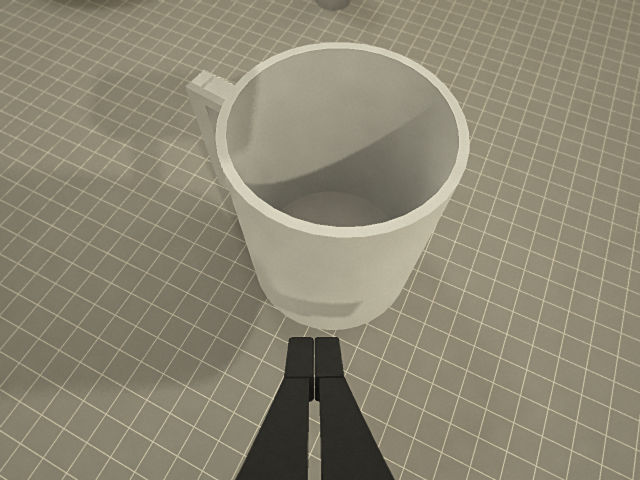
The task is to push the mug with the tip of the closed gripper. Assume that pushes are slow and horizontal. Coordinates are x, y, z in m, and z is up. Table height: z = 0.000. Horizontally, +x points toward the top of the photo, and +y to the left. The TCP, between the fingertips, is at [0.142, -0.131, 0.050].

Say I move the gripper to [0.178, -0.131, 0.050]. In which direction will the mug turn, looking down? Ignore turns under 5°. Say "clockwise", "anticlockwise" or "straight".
straight

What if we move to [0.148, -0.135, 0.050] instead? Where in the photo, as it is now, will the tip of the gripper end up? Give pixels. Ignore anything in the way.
[324, 332]

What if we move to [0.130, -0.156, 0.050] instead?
[381, 381]

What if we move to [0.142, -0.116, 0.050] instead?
[276, 348]

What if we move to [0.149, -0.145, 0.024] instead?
[346, 343]

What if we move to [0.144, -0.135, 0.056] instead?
[327, 337]

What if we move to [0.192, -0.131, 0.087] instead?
[314, 180]

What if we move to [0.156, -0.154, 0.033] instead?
[367, 324]

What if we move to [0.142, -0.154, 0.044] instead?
[374, 351]
